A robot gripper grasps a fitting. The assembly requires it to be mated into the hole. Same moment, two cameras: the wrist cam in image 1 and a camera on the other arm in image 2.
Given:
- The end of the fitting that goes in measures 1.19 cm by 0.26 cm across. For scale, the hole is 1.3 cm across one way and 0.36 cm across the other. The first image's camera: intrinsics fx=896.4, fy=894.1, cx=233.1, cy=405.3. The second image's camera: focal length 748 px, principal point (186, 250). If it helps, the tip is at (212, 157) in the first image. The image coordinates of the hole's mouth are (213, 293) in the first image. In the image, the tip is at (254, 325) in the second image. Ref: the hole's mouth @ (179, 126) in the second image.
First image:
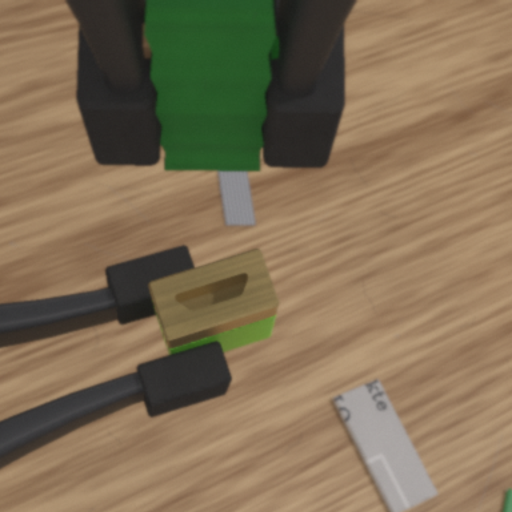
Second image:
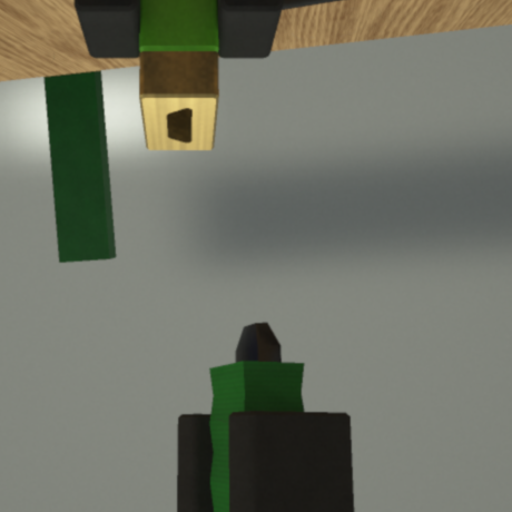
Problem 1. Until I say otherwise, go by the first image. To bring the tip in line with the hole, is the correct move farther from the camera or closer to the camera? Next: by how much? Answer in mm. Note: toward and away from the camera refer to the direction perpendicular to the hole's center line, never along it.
Closer, 11 mm
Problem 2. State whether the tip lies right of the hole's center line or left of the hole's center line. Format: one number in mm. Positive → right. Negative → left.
0
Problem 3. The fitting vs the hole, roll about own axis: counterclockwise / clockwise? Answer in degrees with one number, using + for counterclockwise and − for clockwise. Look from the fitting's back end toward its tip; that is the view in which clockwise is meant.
-19
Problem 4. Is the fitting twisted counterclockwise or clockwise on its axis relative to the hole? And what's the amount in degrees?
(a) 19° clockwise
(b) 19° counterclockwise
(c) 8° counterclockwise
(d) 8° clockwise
a
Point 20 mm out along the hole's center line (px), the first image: (212, 255)
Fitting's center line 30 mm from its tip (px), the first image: (211, 35)
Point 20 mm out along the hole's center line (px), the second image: (179, 260)
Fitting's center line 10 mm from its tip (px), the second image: (255, 396)
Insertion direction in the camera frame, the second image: [0.00, -0.97, 0.23]
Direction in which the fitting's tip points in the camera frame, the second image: [0.00, -0.97, 0.23]
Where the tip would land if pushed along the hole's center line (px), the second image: (250, 135)
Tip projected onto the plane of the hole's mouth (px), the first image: (214, 229)
